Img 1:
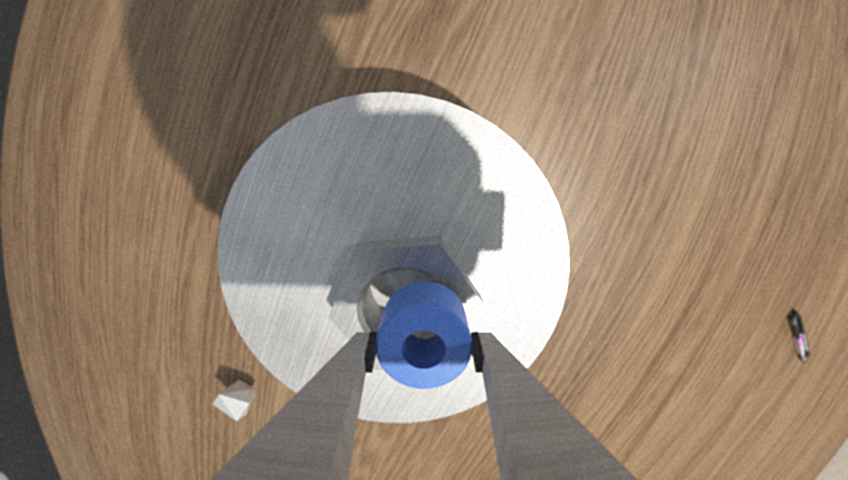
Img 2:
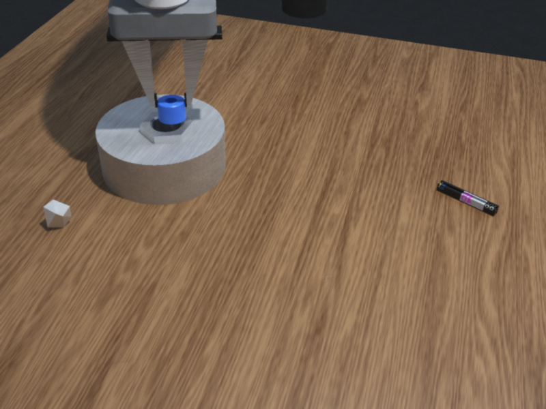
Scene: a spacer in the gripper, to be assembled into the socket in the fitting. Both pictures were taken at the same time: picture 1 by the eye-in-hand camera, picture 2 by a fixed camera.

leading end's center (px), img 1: [424, 321]
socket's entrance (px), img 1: [405, 312]
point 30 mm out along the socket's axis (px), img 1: [400, 362]
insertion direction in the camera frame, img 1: [0.00, -0.30, 0.96]
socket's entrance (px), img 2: [166, 123]
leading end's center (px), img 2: [172, 117]
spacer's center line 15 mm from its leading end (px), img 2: [171, 104]
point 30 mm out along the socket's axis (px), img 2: [164, 97]
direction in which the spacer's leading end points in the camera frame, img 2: [-0.01, 0.82, 0.58]
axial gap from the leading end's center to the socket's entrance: 6 mm
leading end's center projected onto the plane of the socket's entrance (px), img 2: [172, 122]
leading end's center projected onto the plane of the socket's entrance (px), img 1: [424, 312]
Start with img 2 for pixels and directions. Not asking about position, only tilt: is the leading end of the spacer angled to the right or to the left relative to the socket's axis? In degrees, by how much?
0 degrees
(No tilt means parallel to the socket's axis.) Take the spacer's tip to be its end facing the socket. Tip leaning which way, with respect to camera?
Toward the camera.
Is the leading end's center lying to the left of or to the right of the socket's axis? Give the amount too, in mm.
right, 6 mm
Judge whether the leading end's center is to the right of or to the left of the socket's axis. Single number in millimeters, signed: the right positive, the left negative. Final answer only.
6
